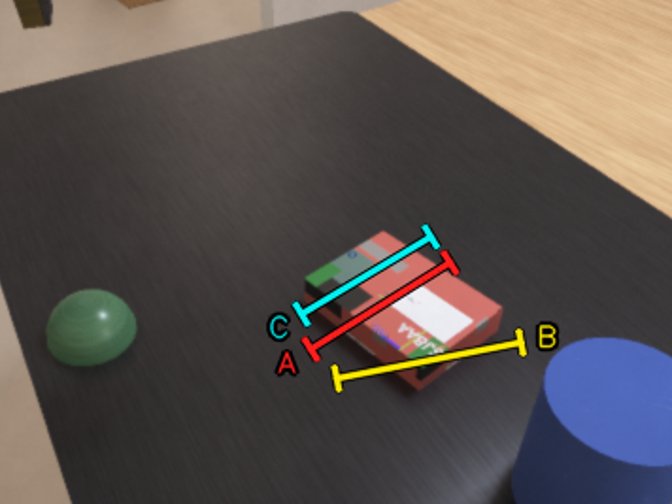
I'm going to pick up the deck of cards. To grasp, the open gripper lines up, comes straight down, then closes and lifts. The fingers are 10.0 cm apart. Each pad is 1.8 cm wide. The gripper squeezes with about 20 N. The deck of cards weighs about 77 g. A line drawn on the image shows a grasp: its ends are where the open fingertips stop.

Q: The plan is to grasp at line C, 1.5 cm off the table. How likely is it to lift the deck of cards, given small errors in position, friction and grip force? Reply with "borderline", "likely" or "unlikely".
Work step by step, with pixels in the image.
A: Open fingertips: [301, 314] and [430, 236]
Way in: clear.
The fingers overlap it by 0.3 cm from their tips.
Width at the pads: 6.2 cm
Once gripped, the pads press on it head-on.
Weight: about 77 g
Center of mass: [399, 304], 2.4 cm horizontally from the middle of where it's gripped
The pads can hold that.
Answer: likely
